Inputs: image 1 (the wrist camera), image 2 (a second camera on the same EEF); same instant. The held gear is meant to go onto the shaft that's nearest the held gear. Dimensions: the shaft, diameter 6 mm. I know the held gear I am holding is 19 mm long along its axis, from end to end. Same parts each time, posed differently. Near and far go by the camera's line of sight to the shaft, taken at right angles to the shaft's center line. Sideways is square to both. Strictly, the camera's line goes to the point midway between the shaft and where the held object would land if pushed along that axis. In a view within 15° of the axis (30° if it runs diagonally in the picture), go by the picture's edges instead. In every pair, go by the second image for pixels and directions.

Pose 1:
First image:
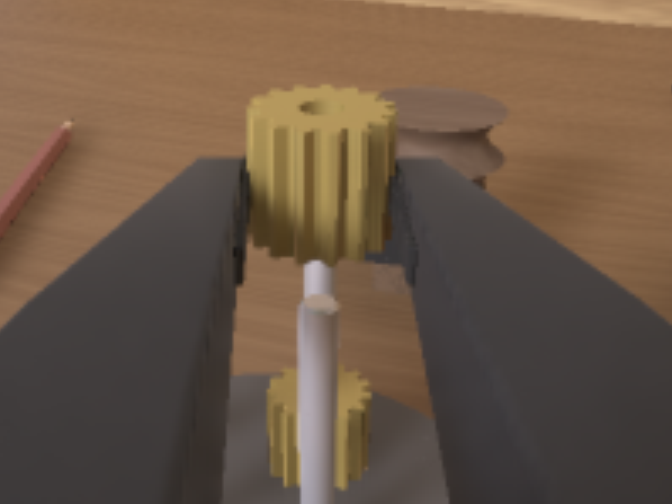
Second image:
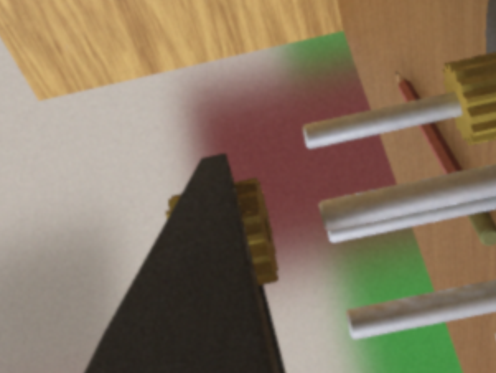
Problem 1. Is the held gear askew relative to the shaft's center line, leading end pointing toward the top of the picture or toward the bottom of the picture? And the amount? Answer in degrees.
0°
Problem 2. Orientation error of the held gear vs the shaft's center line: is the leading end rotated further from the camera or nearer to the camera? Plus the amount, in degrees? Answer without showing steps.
0°
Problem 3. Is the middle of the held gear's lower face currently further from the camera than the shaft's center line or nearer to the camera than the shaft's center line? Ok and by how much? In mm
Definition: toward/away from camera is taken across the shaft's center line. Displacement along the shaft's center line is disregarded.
0.0 mm
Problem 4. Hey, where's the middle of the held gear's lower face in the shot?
[267, 228]

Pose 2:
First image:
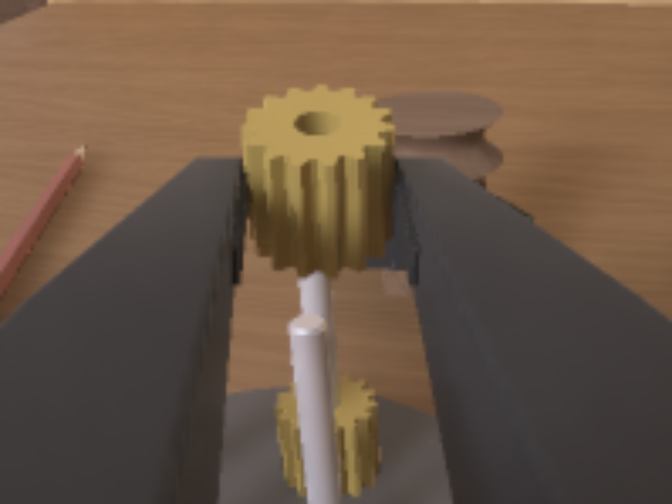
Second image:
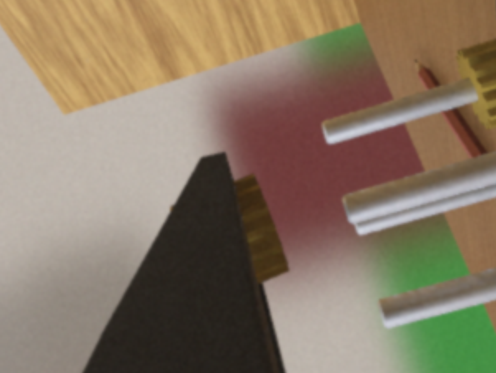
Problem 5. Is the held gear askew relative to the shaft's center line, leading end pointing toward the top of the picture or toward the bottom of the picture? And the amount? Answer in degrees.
6° up
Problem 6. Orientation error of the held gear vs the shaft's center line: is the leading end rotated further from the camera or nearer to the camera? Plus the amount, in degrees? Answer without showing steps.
11° further
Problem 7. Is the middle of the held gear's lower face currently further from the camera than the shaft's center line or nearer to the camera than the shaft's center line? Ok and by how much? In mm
2.7 mm nearer
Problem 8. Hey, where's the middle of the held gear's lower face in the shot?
[270, 221]

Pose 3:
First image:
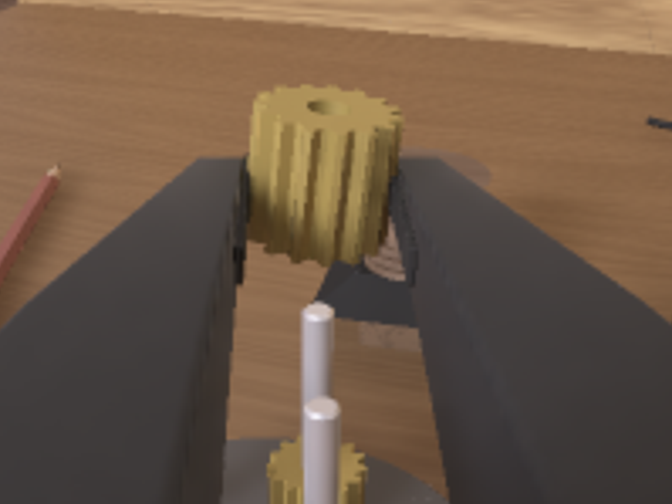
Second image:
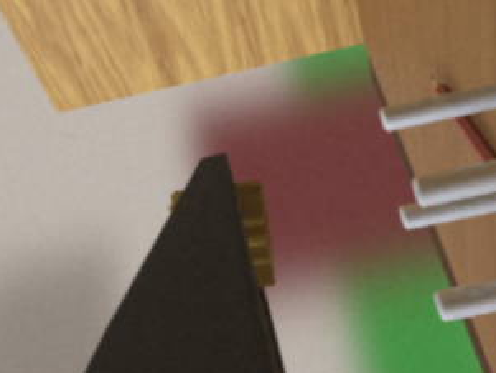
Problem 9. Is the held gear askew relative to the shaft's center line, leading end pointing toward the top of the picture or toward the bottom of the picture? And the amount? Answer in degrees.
4° down
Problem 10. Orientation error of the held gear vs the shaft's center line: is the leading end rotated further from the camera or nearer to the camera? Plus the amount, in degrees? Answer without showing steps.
3° further
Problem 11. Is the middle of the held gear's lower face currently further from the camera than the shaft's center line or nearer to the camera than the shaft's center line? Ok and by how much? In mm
0.6 mm further
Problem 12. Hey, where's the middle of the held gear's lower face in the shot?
[267, 231]

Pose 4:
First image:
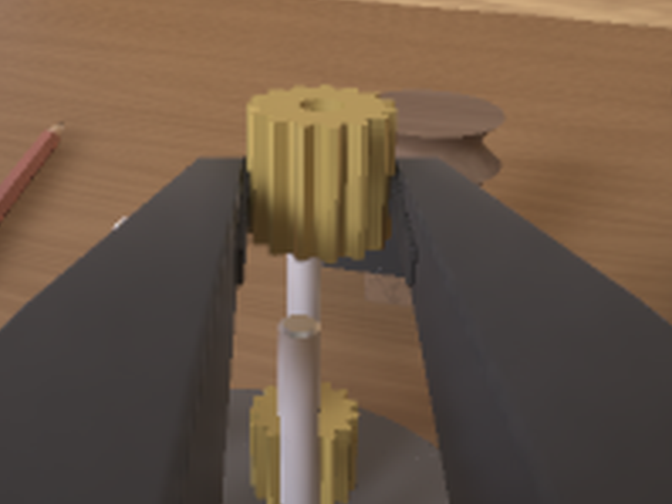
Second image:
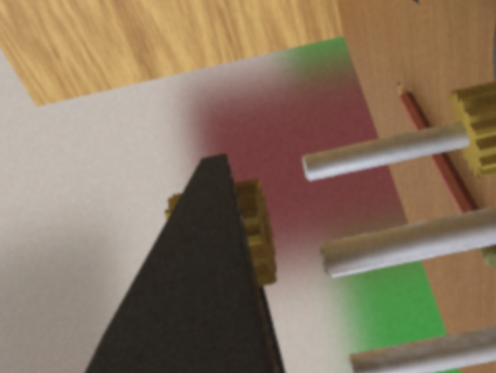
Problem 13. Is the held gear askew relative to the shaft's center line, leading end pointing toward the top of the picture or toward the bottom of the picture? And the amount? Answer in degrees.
2° down
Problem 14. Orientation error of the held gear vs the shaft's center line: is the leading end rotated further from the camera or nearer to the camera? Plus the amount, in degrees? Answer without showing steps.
2° nearer
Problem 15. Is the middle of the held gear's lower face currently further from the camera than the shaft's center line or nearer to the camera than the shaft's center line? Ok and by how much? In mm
4.6 mm further
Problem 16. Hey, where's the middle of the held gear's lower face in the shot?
[266, 229]

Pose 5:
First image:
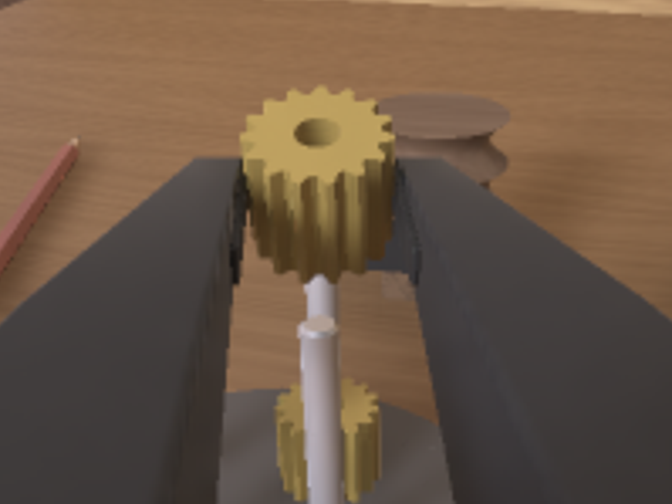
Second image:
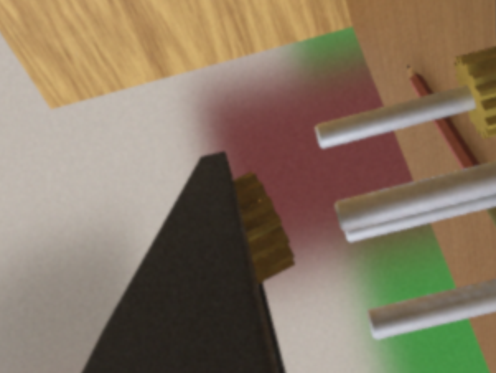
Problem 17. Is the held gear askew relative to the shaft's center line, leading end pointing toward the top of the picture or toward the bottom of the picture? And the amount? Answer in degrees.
12° up
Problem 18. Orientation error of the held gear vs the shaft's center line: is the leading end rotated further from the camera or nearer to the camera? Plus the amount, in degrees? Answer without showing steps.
14° further
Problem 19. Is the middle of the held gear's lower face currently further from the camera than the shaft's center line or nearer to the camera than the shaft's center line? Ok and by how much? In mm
2.3 mm further
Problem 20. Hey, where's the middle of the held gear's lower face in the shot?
[272, 217]
